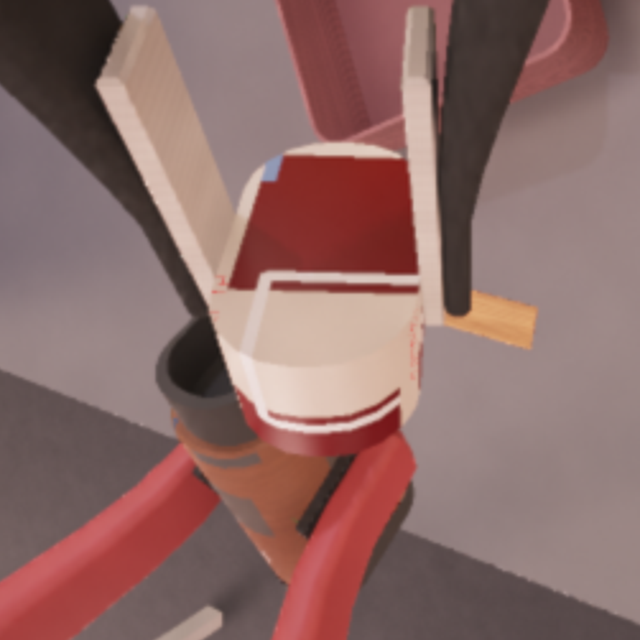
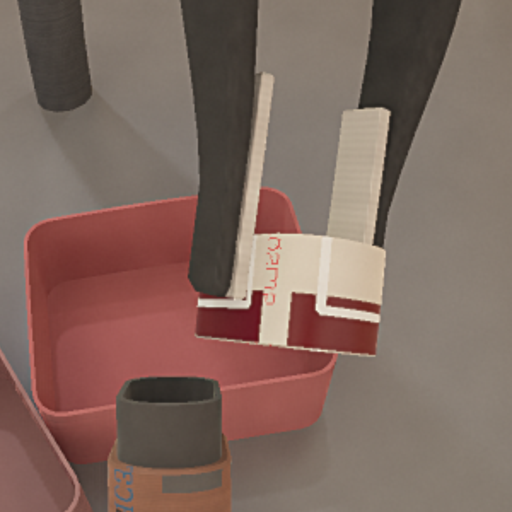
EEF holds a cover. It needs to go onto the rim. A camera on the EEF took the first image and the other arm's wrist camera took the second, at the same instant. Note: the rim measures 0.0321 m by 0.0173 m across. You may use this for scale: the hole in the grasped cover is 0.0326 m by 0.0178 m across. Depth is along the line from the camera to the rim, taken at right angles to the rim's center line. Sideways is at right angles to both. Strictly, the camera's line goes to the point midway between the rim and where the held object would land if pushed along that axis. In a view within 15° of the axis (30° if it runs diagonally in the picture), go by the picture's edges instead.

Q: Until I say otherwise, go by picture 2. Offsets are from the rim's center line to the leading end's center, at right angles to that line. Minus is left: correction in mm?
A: -19.1 mm

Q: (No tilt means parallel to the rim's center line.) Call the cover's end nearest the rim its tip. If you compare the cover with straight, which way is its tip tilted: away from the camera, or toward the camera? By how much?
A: Toward the camera, 5 degrees

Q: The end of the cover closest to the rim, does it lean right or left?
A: It leans left.
